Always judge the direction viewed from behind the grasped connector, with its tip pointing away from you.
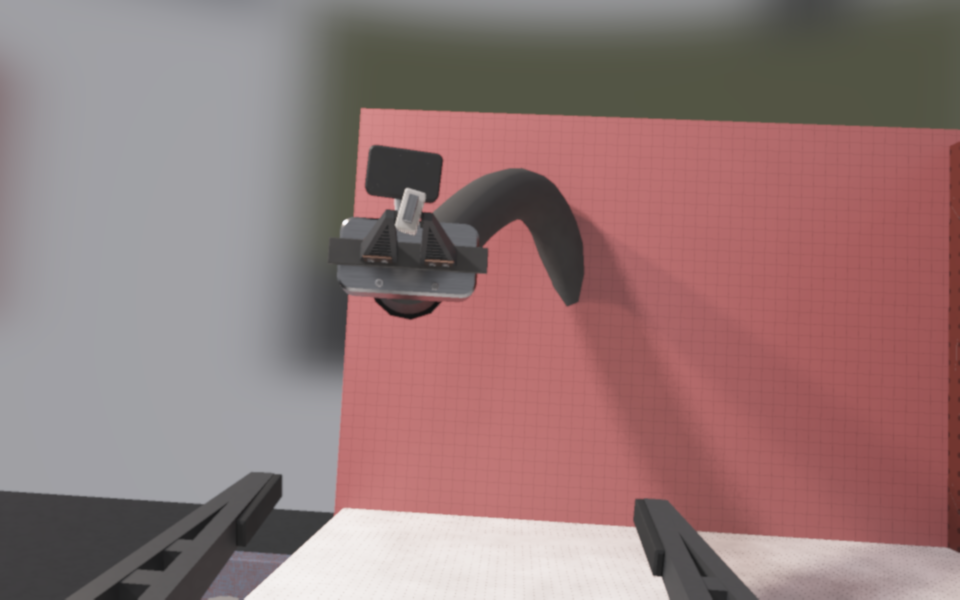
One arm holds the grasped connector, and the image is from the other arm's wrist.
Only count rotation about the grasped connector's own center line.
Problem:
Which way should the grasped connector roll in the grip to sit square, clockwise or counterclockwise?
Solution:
clockwise
